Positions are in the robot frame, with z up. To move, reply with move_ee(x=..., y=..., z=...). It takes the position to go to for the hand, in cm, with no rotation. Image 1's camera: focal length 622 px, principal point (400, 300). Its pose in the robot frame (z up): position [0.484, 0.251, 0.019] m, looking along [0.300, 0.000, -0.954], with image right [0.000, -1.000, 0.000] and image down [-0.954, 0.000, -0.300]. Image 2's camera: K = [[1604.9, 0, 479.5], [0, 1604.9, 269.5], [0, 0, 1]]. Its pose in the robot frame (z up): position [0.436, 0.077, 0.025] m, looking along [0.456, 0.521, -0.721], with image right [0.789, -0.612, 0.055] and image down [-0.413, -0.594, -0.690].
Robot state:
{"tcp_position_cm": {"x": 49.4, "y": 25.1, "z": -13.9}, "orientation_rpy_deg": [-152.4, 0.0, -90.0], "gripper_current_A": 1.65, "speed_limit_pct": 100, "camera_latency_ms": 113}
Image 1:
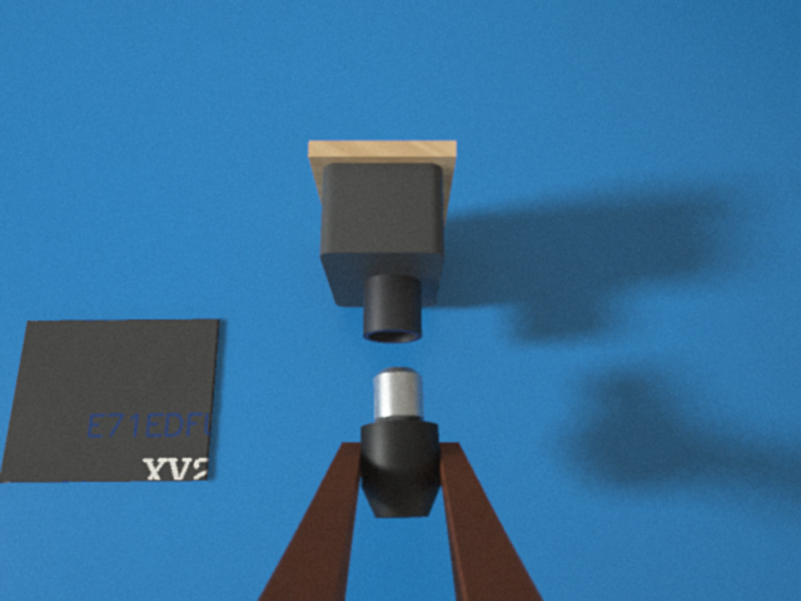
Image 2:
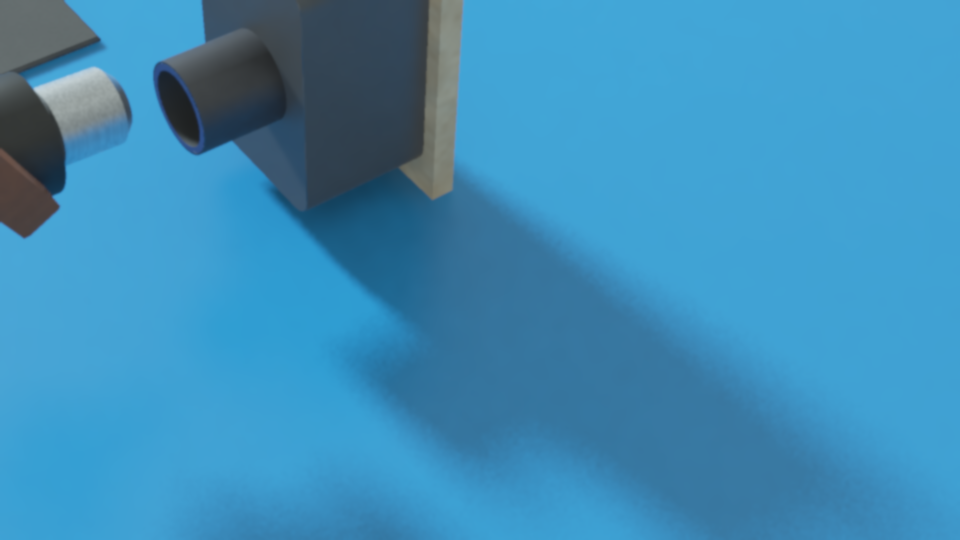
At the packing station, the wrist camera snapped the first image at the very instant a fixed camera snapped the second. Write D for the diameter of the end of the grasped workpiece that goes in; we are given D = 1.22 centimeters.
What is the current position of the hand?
{"x": 49.4, "y": 25.1, "z": -13.9}

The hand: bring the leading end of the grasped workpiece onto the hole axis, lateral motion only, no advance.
move_ee(x=49.4, y=25.3, z=-14.7)

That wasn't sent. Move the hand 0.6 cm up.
move_ee(x=49.4, y=25.1, z=-13.3)
